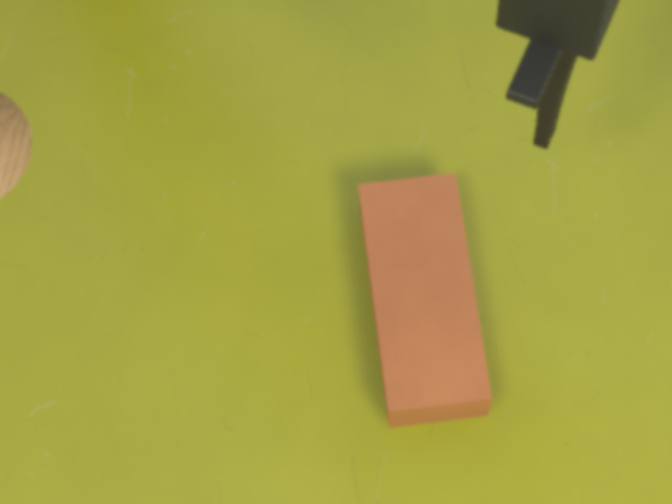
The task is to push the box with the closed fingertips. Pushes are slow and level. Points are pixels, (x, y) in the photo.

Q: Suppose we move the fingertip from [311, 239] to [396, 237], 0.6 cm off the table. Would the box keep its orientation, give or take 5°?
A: No
